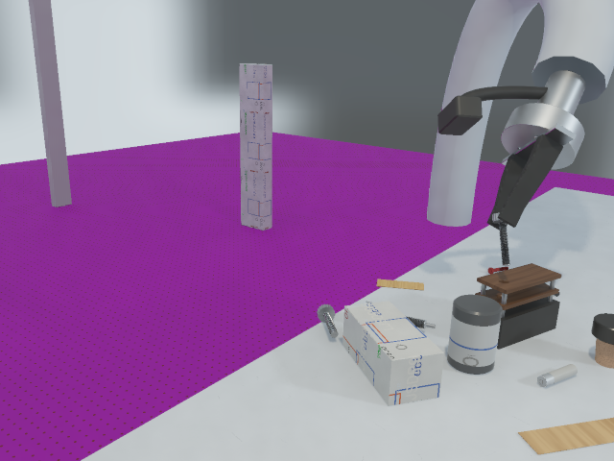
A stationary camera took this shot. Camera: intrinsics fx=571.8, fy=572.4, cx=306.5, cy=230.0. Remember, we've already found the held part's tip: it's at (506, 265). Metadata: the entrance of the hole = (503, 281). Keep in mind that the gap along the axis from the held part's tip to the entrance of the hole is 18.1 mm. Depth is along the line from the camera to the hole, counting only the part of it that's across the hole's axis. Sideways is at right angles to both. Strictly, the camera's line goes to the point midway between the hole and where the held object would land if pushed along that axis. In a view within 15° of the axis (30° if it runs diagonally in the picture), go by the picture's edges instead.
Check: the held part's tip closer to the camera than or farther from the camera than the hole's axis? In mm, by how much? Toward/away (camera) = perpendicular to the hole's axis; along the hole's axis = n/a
Can't tell exactly from this view: somewhere between 3.0 mm closer and 9.0 mm farther. A closer look or another angle would help.
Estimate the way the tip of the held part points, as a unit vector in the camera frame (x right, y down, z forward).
[0.02, 0.98, -0.21]
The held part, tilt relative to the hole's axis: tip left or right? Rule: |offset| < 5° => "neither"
right
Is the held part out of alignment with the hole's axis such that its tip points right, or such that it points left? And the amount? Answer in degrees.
12° right
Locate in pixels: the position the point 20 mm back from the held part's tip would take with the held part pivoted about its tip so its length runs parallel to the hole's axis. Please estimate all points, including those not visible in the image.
(508, 246)
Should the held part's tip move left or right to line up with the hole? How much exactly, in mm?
0.5 mm left
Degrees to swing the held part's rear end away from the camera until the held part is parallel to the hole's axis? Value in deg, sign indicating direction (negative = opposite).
-27
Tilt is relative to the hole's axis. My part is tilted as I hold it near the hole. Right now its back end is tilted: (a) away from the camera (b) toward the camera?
a
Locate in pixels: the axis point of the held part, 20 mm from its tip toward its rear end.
(504, 245)
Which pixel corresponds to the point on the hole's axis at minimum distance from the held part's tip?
(505, 264)
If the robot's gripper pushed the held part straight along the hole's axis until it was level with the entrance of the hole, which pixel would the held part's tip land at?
(503, 281)
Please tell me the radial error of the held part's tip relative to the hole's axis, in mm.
1.5
